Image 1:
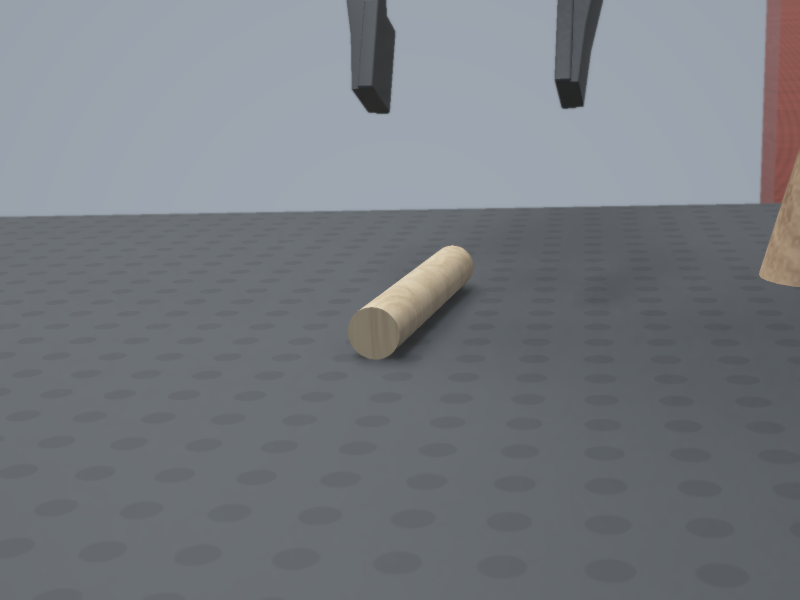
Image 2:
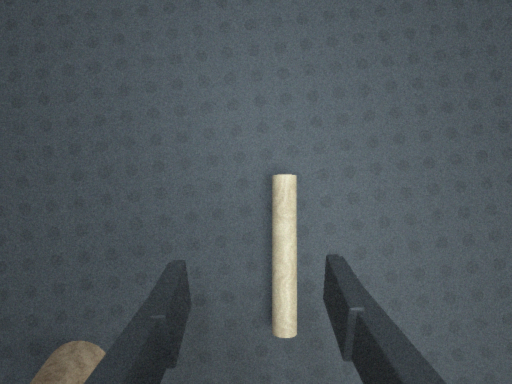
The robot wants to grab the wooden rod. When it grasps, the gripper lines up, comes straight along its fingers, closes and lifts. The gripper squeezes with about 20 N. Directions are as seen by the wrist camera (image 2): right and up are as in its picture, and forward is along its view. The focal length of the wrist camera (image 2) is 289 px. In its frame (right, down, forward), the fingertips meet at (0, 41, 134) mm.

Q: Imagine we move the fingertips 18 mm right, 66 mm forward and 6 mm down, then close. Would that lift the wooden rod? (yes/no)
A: yes
